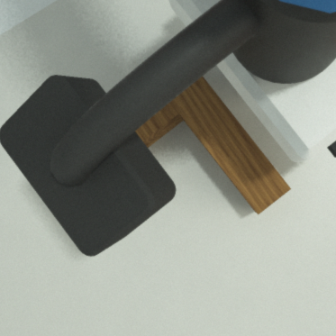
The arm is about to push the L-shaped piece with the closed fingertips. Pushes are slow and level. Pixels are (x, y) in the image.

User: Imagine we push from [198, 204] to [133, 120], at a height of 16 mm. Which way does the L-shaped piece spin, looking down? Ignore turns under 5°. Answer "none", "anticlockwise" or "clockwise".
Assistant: clockwise
